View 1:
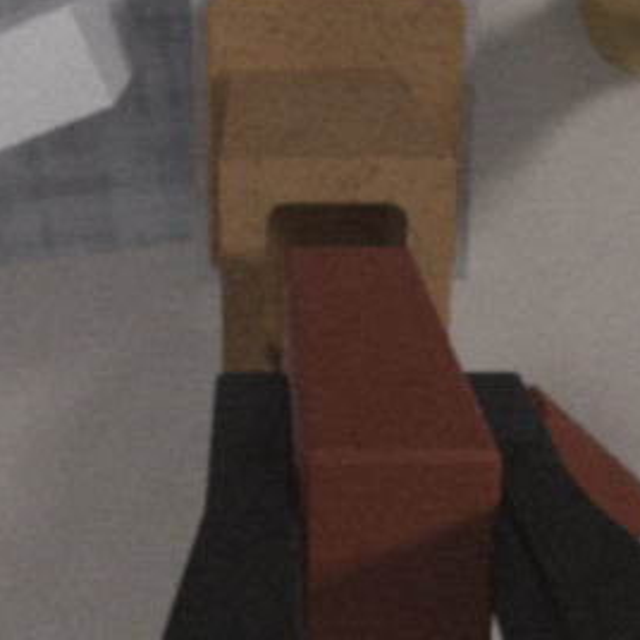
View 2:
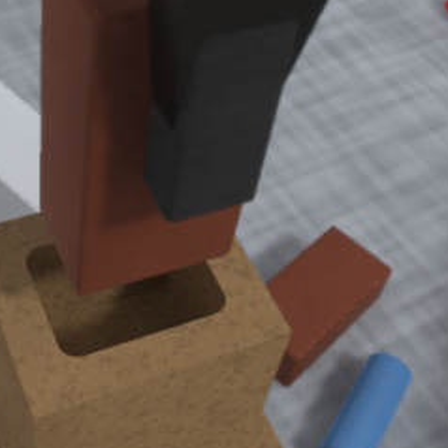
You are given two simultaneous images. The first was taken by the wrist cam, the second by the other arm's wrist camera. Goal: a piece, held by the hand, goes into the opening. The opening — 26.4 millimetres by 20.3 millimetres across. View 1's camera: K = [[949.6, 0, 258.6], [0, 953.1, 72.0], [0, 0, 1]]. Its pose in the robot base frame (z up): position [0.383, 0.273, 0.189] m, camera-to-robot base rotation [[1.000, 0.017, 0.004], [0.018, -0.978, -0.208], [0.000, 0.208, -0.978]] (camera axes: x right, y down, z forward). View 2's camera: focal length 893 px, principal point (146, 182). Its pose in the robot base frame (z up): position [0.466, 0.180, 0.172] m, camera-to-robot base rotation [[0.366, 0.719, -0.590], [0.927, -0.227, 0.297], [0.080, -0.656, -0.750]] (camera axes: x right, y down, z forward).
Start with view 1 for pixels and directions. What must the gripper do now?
It's lined up and straight, so push it straight in.
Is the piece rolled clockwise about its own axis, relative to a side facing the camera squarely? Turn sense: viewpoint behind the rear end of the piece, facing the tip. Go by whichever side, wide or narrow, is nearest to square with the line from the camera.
Yes
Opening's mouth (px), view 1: (336, 289)
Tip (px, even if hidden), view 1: (345, 326)
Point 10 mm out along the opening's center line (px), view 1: (341, 321)
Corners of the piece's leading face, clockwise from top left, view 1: (288, 250), (405, 249), (400, 399), (287, 400)
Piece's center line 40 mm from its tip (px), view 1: (388, 526)
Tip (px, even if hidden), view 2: (133, 231)
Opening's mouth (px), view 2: (125, 279)
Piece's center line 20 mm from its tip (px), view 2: (147, 132)
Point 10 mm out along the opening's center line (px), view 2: (129, 239)
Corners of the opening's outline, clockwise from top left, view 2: (20, 252), (177, 208), (232, 308), (64, 362)
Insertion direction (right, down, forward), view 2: [-0.08, 0.66, 0.75]
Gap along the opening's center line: 12 mm
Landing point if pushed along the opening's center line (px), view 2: (128, 280)
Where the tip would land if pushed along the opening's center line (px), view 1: (338, 286)
